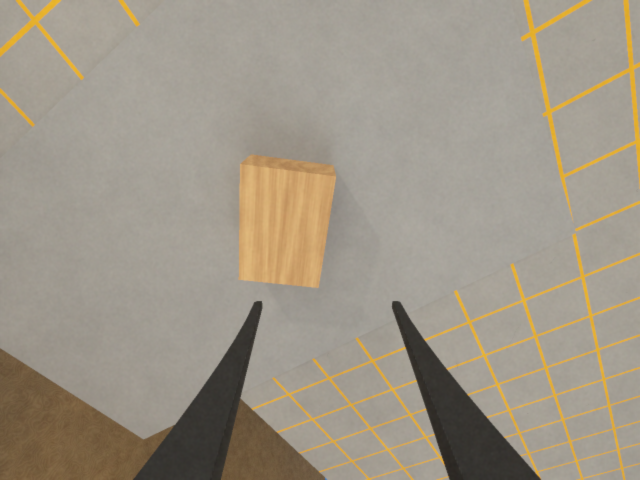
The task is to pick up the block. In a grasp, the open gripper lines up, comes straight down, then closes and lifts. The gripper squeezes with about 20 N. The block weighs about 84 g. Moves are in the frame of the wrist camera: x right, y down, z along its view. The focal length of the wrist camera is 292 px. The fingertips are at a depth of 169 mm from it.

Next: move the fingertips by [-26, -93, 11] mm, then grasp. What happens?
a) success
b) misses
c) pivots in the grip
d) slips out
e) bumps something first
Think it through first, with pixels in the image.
Open fingertips: [224, 149] and [346, 149]
Their height above the table: 15 mm
Way in: clear.
Between the pads: nothing. They close 3 mm to the side of it.
Answer: b

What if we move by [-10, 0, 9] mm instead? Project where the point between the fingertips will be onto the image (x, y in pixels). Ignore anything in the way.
[310, 301]

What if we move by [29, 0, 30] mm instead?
[368, 294]
